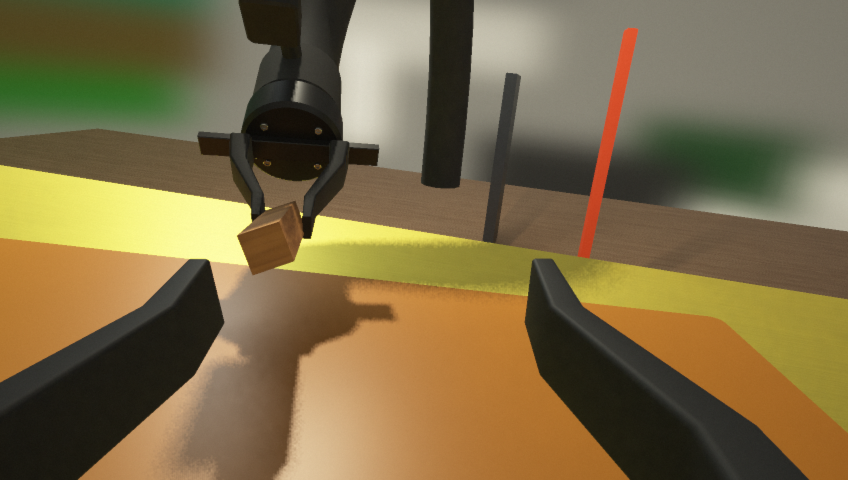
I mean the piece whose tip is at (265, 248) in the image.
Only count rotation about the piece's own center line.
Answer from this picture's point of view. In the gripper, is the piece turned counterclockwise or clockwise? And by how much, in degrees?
21 degrees counterclockwise

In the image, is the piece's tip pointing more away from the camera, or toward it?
Toward

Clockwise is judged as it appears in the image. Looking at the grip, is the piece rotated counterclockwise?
Yes

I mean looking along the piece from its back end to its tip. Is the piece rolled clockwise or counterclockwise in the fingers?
Clockwise

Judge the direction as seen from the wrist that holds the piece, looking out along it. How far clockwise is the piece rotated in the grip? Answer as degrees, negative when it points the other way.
21
